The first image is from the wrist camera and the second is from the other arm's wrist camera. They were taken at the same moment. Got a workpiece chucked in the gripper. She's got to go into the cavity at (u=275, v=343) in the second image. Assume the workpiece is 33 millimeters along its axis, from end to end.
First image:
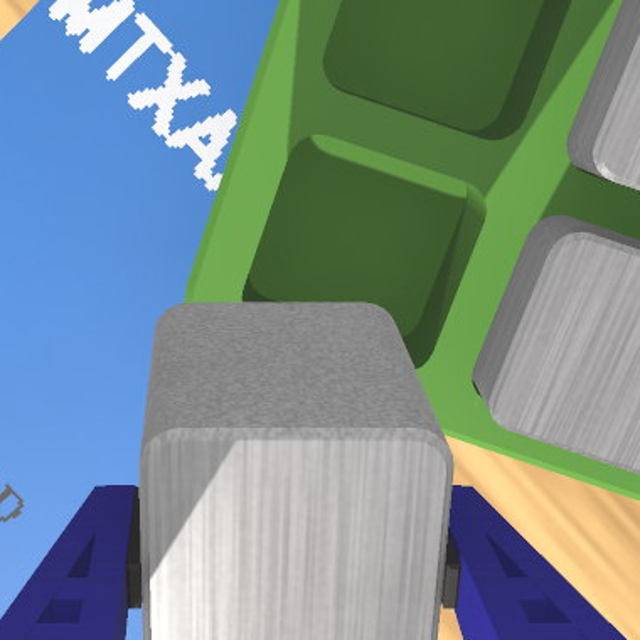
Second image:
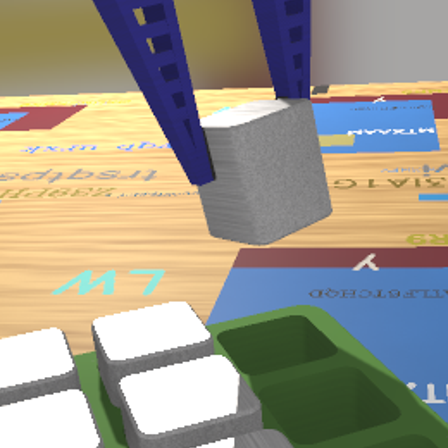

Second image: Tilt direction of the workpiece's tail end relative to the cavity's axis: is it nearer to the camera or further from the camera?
further
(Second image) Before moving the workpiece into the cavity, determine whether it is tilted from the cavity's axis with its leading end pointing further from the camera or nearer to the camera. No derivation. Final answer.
nearer
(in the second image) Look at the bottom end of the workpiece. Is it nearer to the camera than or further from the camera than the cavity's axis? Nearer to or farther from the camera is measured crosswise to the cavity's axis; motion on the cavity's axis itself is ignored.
further
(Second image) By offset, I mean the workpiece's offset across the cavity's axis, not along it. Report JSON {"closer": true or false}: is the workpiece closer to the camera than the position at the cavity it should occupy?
{"closer": false}
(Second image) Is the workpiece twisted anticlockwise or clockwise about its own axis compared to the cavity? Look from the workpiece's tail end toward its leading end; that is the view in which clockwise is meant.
anticlockwise
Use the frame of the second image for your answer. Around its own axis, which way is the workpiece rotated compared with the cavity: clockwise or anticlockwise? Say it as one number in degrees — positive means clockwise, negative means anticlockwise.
-17.6
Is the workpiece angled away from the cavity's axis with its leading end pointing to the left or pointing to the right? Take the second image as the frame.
right
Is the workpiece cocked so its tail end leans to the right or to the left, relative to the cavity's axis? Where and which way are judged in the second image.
left
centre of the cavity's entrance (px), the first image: (361, 255)
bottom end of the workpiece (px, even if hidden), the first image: (273, 409)
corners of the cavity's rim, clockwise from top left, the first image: (298, 126), (496, 192), (422, 380), (233, 316)
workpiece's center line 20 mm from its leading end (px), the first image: (284, 495)
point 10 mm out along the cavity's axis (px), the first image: (365, 269)
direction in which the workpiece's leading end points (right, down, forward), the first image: [0.00, -0.36, 0.93]
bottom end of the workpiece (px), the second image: (270, 225)
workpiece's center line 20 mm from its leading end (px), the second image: (255, 158)
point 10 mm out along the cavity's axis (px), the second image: (273, 312)
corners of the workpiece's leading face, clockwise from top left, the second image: (209, 236), (277, 206), (334, 213), (263, 247)
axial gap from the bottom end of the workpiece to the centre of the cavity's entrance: 30 mm
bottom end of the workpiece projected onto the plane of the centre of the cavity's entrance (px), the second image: (276, 315)
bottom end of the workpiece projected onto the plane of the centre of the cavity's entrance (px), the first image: (278, 345)
